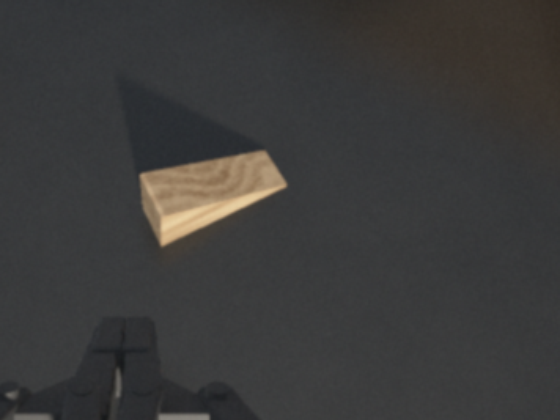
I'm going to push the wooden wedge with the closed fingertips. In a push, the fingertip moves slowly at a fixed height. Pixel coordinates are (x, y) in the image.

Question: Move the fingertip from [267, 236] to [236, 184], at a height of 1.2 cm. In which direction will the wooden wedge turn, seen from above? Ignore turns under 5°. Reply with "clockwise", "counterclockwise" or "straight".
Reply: counterclockwise
